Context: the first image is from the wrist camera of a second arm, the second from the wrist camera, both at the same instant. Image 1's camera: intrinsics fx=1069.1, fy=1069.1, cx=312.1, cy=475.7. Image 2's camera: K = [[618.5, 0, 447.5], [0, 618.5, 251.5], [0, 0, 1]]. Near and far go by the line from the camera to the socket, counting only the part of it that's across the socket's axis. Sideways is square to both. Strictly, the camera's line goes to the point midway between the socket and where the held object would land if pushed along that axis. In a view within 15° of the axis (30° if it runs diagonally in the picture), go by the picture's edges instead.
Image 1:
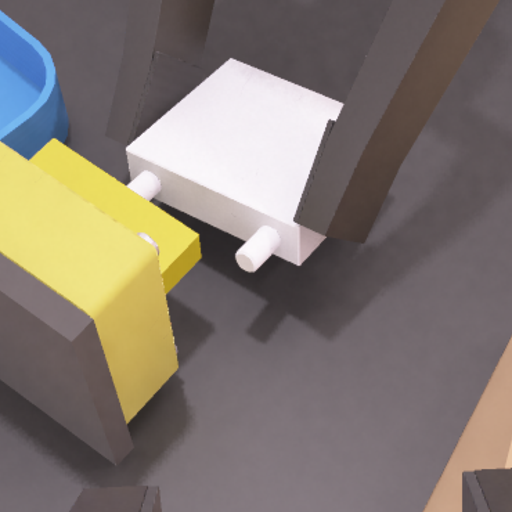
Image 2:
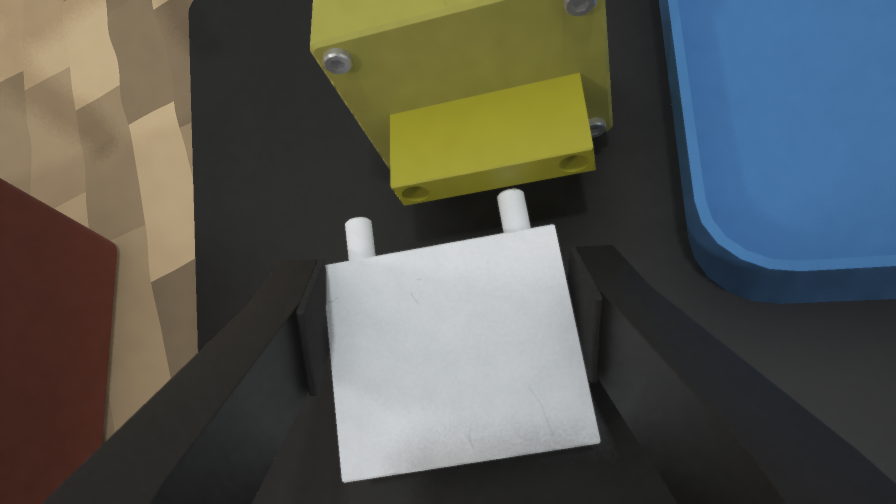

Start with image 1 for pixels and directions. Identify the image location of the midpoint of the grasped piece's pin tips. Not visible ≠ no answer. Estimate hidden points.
(183, 233)

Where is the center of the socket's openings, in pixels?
(128, 196)

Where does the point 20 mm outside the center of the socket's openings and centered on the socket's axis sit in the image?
(176, 149)

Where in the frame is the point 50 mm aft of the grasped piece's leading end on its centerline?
(287, 133)

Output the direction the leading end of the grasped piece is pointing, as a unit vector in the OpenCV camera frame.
[-0.54, 0.69, -0.48]

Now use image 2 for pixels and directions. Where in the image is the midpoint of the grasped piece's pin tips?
(433, 207)

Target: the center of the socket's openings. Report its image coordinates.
(492, 179)

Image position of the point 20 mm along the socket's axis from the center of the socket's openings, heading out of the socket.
(499, 251)

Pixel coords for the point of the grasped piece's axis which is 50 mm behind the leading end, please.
(463, 404)

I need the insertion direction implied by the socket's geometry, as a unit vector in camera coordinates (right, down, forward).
[-0.05, -0.90, 0.44]

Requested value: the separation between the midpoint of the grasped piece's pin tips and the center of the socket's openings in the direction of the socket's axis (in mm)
2.2 mm

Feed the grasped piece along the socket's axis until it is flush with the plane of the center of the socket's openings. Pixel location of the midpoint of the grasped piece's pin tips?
(433, 199)

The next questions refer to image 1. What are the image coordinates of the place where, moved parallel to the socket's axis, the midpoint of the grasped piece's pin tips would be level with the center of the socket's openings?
(178, 239)

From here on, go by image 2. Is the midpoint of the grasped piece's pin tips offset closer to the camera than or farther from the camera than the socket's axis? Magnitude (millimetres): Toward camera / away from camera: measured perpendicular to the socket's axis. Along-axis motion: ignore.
farther, 7.9 mm

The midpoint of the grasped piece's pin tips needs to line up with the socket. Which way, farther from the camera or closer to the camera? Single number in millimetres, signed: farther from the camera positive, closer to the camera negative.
-7.9

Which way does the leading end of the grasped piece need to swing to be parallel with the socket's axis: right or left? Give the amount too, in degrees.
right, 5°

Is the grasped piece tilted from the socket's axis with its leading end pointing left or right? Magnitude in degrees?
left, 5°

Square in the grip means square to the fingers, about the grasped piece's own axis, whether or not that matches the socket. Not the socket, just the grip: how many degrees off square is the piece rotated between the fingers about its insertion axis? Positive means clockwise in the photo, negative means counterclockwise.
-6°

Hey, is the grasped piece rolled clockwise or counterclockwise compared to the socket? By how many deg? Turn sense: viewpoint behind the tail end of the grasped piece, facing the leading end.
clockwise, 8°

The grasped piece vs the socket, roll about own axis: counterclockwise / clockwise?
clockwise

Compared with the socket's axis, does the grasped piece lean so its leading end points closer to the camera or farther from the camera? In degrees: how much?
closer, 9°

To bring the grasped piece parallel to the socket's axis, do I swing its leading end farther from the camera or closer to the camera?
farther

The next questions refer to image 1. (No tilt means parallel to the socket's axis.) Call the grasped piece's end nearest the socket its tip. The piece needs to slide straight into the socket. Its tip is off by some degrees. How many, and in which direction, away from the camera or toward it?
10 degrees, toward the camera.

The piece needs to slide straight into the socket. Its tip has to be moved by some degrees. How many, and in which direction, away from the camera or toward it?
10 degrees, away from the camera.
